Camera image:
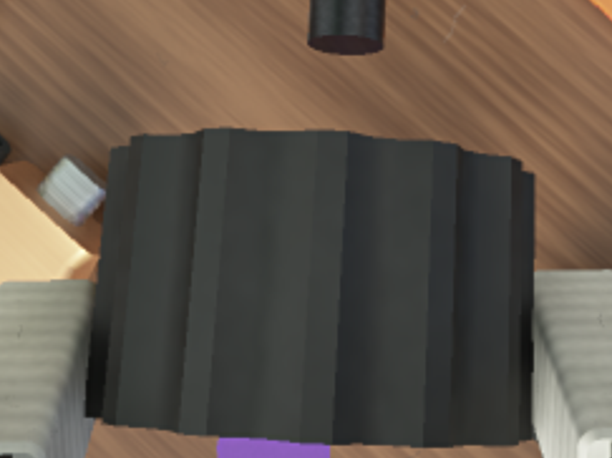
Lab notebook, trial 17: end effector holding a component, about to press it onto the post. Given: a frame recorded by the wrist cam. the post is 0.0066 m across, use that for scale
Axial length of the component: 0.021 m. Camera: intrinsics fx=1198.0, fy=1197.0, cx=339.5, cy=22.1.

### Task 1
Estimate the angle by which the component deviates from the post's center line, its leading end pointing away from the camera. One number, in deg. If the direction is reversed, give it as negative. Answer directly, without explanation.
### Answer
-1
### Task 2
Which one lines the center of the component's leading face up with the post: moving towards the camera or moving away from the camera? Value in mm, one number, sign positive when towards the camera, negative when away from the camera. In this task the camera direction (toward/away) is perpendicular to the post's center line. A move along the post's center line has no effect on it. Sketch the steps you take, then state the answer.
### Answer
Leading end at (322, 166), post at (345, 45)
Gap along the axis ≈ 10.5 mm
Pushed straight on, it lands at (329, 45)
Its miss has a component of 1.4 px away from the camera
Scale that way ≈ 3.06 px/mm
Offset = 1.4 / 3.06 = 0.5 mm
Answer: 0.5
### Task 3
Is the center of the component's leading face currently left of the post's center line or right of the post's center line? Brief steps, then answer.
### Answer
Leading end at (322, 166), post at (345, 45)
Gap along the axis ≈ 10.5 mm
Pushed straight on, it lands at (329, 45)
Its miss has a component of 16.4 px left
Scale that way ≈ 11.61 px/mm
Offset = 16.4 / 11.61 = 1.4 mm
Answer: left
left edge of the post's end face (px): (307, 43)
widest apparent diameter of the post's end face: 77 px
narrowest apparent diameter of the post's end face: 20 px
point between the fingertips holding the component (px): (312, 329)
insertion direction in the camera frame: [0.05, -0.96, 0.28]
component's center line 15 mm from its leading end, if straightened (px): (313, 351)
